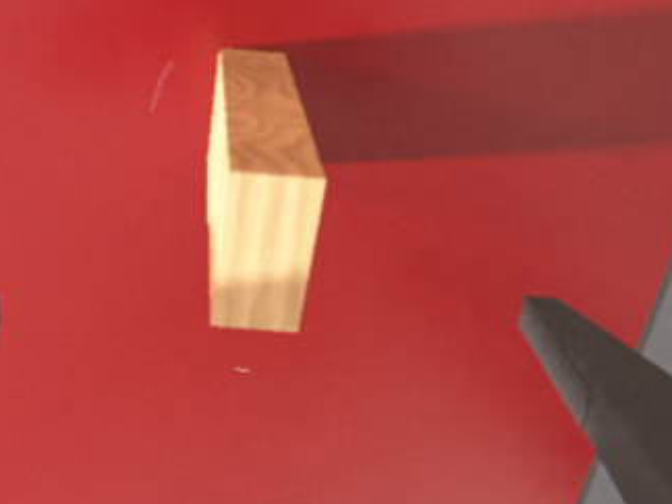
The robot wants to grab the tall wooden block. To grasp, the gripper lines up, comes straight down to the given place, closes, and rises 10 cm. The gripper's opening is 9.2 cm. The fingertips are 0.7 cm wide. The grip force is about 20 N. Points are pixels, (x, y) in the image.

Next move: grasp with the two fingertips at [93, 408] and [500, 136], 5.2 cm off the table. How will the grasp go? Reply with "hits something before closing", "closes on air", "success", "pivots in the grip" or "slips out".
slips out
